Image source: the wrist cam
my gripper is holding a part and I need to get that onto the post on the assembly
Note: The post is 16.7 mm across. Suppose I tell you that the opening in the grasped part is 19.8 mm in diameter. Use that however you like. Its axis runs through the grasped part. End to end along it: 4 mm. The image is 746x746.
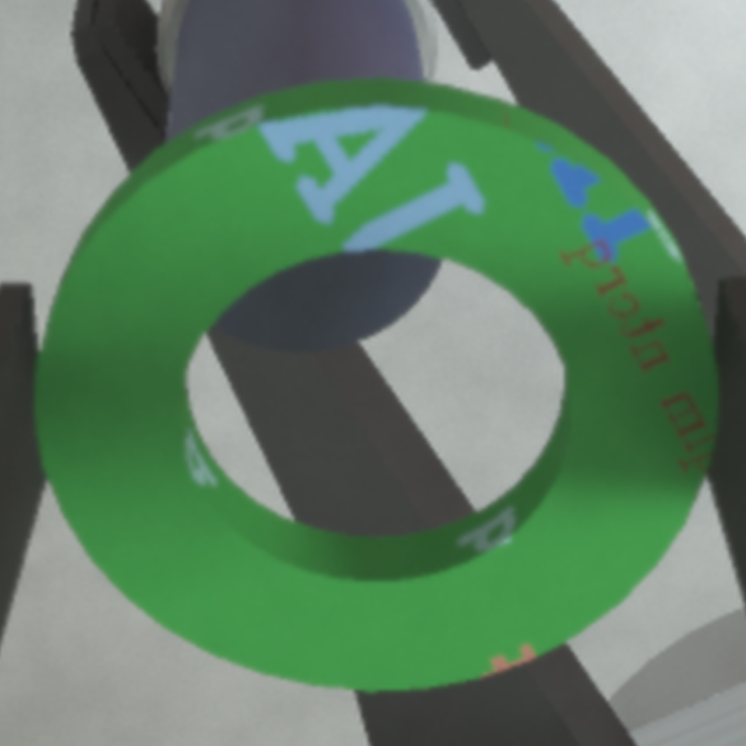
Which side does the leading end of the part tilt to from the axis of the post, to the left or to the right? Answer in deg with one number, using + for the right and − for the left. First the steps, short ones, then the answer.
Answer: Leading end at (375, 382)
10 mm back along its center line: (376, 490)
If it were straight, that would be at (385, 496)
The difference has a component of 9.5 px to the left
At about 20.96 px/mm, that's 9.5 / 20.96 = 0.5 mm
Its back end leans asin(0.5 / 10) = 3° that way, so its leading end points to the right
Answer: 3
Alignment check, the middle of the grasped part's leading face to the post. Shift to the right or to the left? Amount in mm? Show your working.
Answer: Leading end at (375, 382), post at (303, 227)
Gap along the axis ≈ 11.1 mm
Pushed straight on, it lands at (365, 278)
Its miss has a component of 58.8 px to the right
Scale that way ≈ 17.4 px/mm
Offset = 58.8 / 17.4 = 3.4 mm
Answer: left, 3.4 mm
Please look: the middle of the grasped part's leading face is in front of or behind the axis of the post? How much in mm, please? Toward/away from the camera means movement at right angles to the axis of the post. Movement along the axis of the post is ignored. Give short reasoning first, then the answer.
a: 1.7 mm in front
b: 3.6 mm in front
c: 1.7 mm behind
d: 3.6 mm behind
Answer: Leading end at (375, 382), post at (303, 227)
Gap along the axis ≈ 11.1 mm
Pushed straight on, it lands at (365, 278)
Its miss has a component of 54.3 px away from the viewer
Scale that way ≈ 15.24 px/mm
Offset = 54.3 / 15.24 = 3.6 mm
Answer: d
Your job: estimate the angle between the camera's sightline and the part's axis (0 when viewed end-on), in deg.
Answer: 31°
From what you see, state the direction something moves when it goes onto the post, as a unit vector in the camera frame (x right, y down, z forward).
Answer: [-0.04, -0.47, 0.88]
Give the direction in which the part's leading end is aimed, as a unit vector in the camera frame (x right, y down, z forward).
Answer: [0.01, -0.44, 0.90]
